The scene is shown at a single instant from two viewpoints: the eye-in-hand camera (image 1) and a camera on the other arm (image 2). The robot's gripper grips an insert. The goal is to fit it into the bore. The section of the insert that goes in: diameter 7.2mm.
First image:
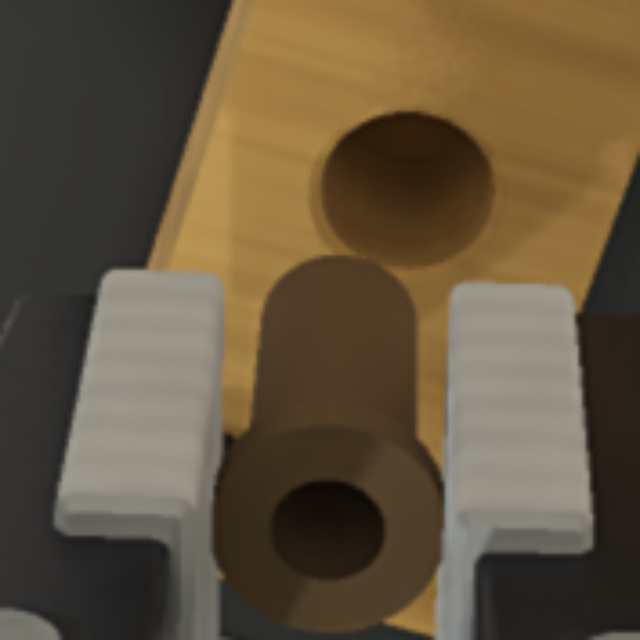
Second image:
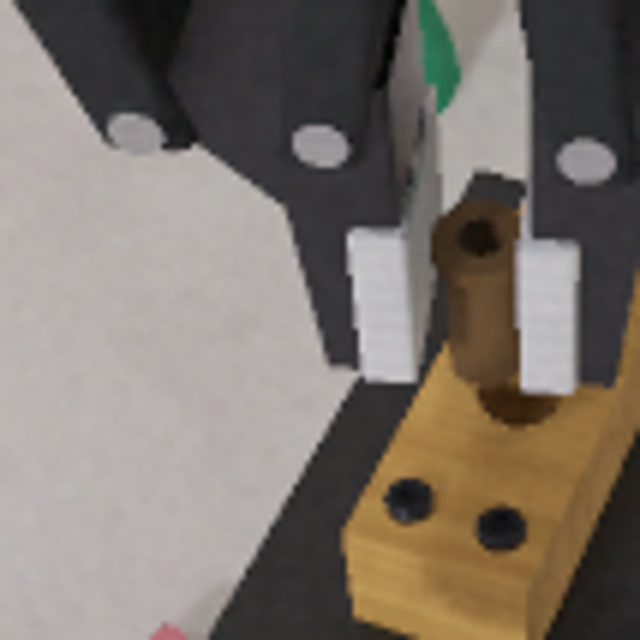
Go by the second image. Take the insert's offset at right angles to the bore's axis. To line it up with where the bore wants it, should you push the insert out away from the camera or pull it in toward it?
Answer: Push out
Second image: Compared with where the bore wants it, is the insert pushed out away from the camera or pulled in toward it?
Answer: Pulled in
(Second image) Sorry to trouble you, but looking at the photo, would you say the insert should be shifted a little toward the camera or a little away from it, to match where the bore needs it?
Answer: away
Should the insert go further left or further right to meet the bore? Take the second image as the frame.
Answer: right
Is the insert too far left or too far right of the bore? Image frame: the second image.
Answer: left
